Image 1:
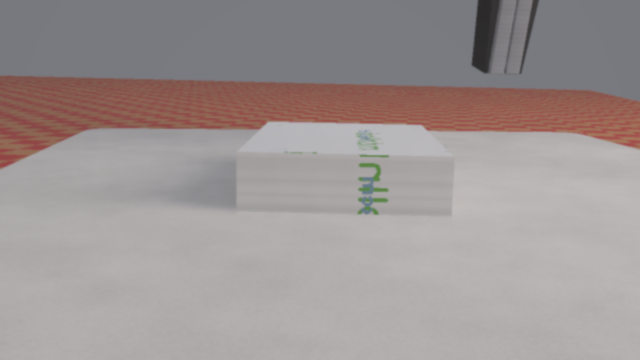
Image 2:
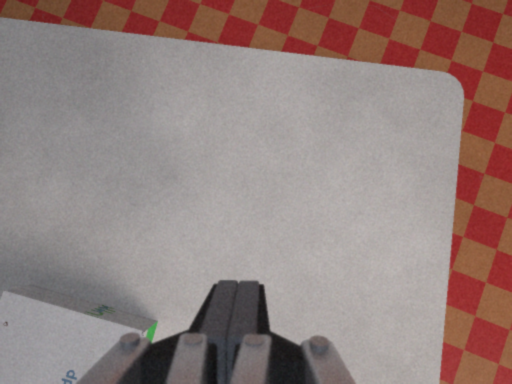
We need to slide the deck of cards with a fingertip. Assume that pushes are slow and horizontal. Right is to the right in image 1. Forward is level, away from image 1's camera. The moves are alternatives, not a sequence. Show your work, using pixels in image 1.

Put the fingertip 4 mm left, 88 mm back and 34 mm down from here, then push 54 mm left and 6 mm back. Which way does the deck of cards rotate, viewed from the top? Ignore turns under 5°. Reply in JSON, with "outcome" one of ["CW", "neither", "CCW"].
Center of mass: (344, 161)
Path: (542, 178) to (383, 179)
Looking along the push, its line passes 25 mm left of the center of mass.
Pushing on the left turns it clockwise.
Answer: {"outcome": "CW"}

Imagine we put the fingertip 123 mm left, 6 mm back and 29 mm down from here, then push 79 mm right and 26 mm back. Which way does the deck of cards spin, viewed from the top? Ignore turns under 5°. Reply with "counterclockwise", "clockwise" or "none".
Center of mass: (344, 161)
Path: (221, 129) to (404, 140)
Looking along the push, its line passes 44 mm left of the center of mass.
Pushing on the left turns it clockwise.
Answer: clockwise

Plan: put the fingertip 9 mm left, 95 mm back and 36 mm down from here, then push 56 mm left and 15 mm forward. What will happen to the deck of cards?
Center of mass: (344, 161)
Path: (534, 188) to (360, 177)
Looking along the push, its line passes 9 mm left of the center of mass.
Pushing on the left turns it clockwise.
Answer: It slides, and turns clockwise by about 20° (seen from above).
